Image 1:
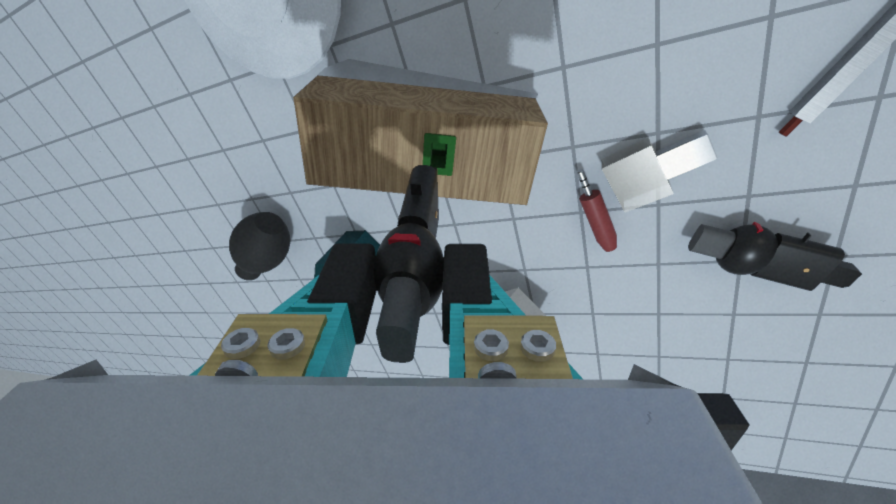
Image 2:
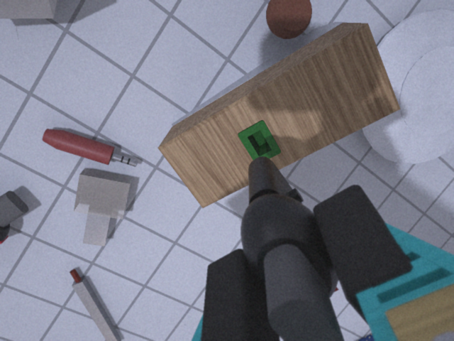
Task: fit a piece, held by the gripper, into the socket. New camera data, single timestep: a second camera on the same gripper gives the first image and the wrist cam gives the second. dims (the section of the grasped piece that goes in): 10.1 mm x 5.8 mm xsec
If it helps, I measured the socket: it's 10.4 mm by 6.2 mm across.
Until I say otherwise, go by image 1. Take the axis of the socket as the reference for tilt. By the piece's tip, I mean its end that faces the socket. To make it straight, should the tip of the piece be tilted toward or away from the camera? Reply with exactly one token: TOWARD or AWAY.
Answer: AWAY
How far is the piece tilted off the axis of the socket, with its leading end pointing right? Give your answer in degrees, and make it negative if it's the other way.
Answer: 2
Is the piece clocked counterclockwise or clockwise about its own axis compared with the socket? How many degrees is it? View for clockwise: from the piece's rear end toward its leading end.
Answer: 6° counterclockwise
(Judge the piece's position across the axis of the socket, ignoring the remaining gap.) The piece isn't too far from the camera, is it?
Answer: No, it isn't.
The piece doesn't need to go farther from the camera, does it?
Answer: Yes, it does.
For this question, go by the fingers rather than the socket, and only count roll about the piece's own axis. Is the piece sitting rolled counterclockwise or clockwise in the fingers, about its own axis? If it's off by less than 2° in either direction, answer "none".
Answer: none
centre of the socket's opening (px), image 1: (438, 155)
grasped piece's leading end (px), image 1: (429, 176)
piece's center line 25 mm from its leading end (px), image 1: (420, 223)
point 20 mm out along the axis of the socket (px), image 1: (436, 179)
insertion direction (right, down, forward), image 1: [0.02, -0.62, 0.79]
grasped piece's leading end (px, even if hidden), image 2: (272, 174)
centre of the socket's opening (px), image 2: (259, 143)
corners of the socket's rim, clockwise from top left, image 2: (247, 137), (260, 129), (271, 150), (259, 156)
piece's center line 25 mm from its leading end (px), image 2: (280, 206)
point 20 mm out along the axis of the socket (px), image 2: (262, 163)
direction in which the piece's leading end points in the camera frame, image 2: [0.06, -0.35, 0.94]
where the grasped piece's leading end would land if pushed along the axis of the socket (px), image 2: (268, 147)
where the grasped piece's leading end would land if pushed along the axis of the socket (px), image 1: (433, 147)
